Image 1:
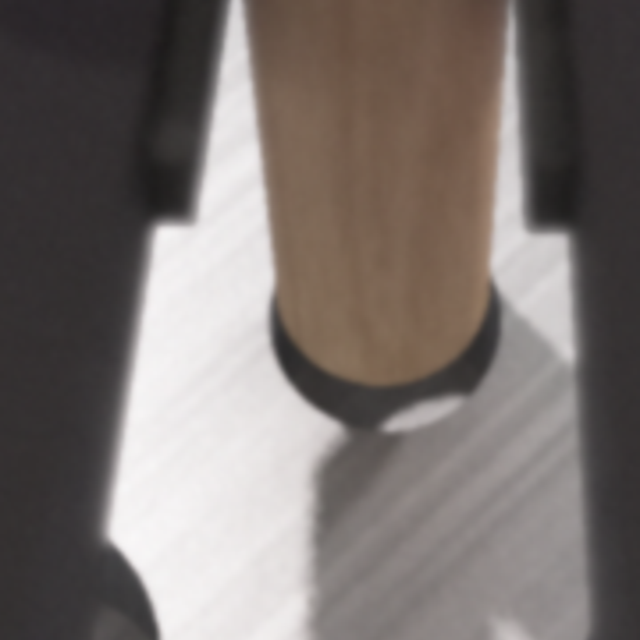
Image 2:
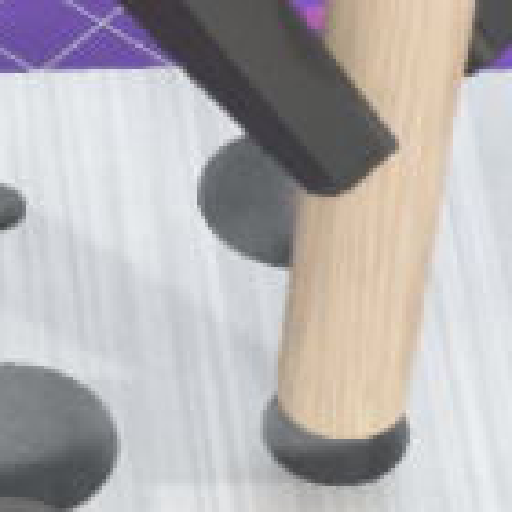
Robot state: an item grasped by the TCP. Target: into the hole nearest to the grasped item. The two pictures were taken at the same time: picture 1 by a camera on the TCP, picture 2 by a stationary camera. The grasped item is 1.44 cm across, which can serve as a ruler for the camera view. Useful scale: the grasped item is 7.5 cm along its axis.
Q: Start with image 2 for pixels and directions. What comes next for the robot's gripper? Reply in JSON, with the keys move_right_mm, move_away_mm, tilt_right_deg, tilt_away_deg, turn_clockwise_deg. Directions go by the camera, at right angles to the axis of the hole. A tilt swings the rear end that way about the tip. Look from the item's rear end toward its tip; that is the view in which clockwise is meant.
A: {"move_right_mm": -0.1, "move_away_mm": -0.1, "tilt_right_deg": 0, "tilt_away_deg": 0, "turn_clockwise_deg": 0}
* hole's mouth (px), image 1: (385, 317)
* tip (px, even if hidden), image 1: (382, 285)
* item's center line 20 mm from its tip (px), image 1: (379, 167)
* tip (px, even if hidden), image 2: (341, 392)
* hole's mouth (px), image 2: (335, 429)
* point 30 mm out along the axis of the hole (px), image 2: (363, 241)
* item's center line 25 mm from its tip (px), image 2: (365, 233)
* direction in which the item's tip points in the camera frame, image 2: [-0.02, 0.65, 0.76]
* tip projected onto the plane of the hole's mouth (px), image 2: (335, 429)
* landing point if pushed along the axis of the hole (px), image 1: (383, 317)
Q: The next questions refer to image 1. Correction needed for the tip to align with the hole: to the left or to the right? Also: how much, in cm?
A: right, 0.01 cm
